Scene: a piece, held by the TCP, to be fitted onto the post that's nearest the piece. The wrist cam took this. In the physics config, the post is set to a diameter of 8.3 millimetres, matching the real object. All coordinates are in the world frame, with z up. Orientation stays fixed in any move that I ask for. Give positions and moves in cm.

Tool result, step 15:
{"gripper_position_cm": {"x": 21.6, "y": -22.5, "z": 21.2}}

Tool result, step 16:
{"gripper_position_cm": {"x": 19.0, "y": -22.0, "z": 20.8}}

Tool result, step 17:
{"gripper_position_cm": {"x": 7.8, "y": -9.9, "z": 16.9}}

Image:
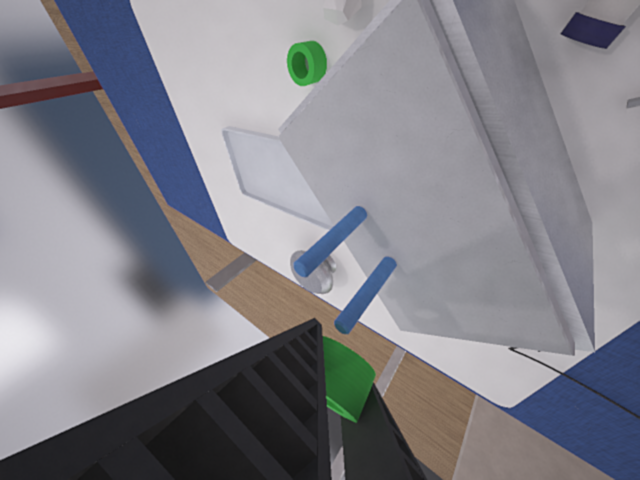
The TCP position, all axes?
{"x": 7.8, "y": -9.9, "z": 16.9}
